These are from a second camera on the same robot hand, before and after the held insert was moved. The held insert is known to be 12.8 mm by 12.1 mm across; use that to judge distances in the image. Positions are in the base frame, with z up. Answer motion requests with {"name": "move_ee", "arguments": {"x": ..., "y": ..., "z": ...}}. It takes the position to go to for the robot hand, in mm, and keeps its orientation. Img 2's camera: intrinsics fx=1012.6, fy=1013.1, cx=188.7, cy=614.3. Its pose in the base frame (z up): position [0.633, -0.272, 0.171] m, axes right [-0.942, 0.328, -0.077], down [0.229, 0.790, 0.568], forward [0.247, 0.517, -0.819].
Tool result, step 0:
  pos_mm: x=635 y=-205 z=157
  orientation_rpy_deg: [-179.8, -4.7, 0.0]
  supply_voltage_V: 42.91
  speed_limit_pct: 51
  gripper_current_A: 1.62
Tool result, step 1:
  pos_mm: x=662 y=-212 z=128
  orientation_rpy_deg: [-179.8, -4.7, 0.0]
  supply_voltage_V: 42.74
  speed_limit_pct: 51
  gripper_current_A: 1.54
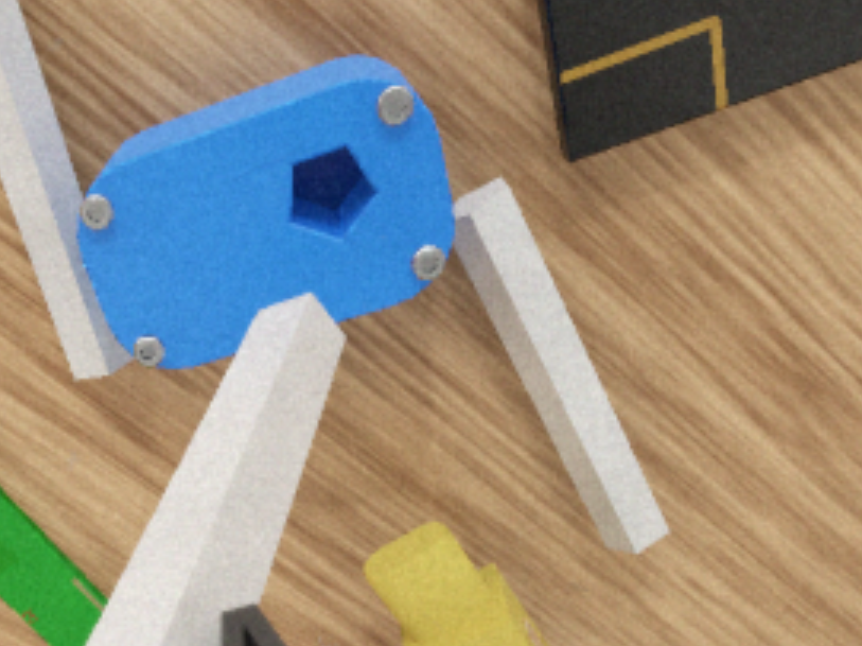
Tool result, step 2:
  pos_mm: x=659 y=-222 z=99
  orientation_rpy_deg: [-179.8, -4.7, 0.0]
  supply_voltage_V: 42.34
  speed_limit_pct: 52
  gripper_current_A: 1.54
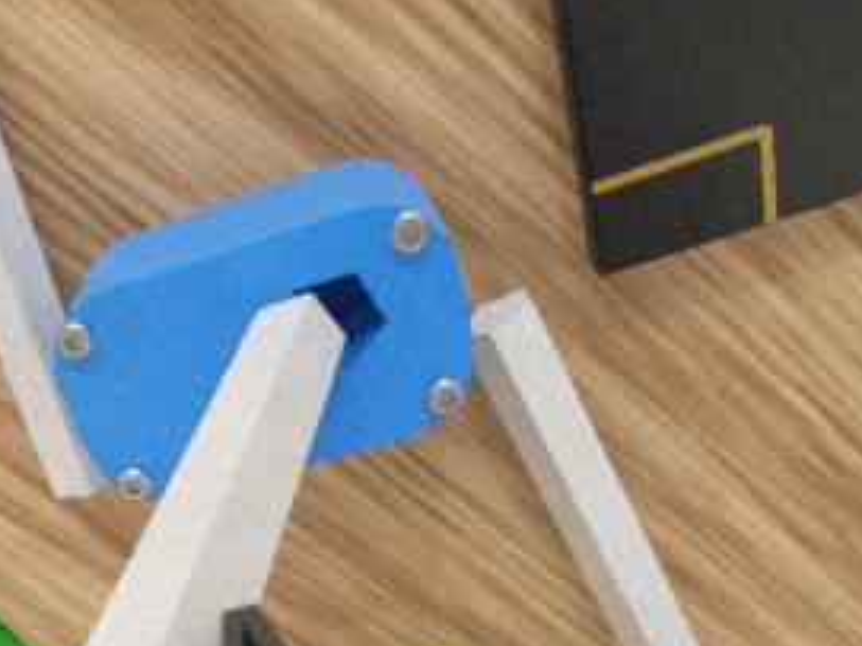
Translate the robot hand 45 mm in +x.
{"name": "move_ee", "arguments": {"x": 704, "y": -222, "z": 99}}
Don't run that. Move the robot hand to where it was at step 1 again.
{"name": "move_ee", "arguments": {"x": 662, "y": -212, "z": 128}}
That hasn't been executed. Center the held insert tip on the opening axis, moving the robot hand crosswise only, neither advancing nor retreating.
{"name": "move_ee", "arguments": {"x": 654, "y": -222, "z": 99}}
